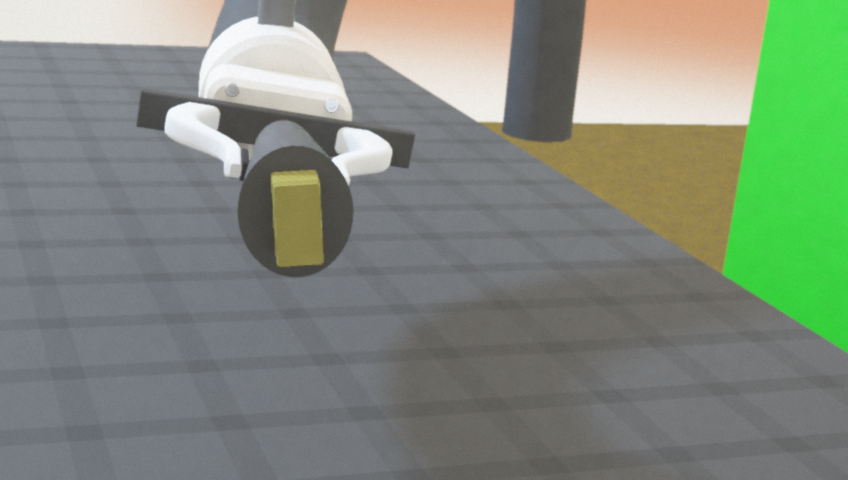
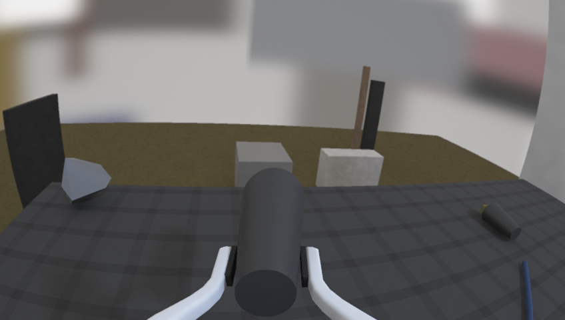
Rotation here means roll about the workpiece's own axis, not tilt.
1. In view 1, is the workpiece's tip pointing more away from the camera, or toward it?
toward
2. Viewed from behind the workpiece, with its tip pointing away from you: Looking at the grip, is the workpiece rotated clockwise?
yes
